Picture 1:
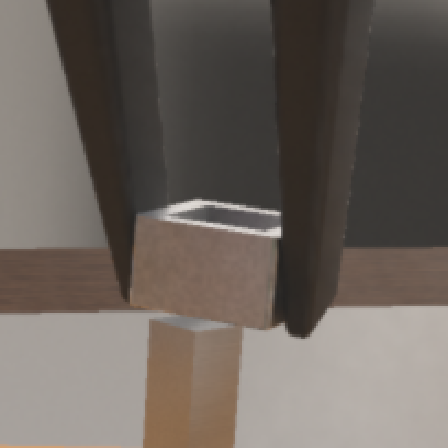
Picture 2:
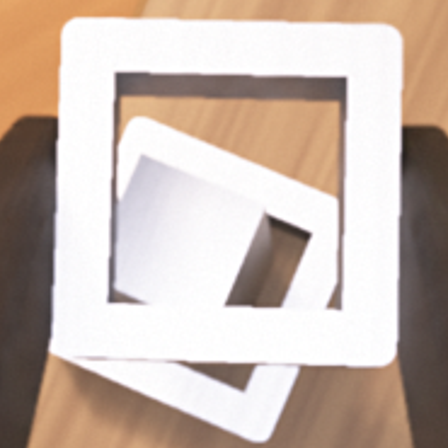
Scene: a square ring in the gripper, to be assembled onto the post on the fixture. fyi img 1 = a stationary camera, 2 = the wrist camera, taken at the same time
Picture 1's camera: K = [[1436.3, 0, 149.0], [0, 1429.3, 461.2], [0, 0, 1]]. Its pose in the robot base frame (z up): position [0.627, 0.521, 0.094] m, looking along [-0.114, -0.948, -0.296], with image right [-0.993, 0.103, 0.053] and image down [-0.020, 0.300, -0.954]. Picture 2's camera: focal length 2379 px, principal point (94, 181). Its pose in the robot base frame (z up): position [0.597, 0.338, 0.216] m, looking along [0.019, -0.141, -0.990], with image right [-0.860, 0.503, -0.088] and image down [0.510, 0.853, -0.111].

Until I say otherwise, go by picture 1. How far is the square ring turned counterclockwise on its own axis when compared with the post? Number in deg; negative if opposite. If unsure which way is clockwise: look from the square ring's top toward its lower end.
22

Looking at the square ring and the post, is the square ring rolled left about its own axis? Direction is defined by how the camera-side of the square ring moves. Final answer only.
no

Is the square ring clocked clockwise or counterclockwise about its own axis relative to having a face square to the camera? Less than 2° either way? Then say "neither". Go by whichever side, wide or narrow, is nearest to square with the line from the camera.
clockwise

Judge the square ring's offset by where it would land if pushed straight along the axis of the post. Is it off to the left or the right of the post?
right

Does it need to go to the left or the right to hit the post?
left

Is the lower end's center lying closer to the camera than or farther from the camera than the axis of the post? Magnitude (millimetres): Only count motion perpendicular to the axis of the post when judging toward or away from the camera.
1 mm farther

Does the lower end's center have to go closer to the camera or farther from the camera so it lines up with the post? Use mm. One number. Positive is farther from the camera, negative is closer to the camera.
-1

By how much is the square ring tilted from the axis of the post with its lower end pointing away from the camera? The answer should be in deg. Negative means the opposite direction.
1

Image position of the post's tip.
(196, 321)

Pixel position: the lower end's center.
(226, 305)

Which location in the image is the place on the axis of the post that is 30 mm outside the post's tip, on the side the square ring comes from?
(210, 107)

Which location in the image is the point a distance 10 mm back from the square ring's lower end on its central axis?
(233, 236)

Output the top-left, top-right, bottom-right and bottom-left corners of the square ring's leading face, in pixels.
(126, 305), (190, 282), (322, 306), (268, 331)

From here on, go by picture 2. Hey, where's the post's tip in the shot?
(175, 240)

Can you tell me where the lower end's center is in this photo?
(227, 207)

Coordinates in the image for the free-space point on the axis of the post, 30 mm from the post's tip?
(146, 194)

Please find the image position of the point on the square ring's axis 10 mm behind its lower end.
(227, 194)

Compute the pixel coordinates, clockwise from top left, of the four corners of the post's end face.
(140, 151), (265, 204), (211, 330), (85, 275)

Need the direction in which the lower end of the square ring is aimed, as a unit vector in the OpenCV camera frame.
[0.05, 0.10, 0.99]

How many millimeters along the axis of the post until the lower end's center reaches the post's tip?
3 mm

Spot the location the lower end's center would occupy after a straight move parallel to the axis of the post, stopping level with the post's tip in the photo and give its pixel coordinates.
(228, 211)

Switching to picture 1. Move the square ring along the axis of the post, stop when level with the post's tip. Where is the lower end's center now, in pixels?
(225, 323)
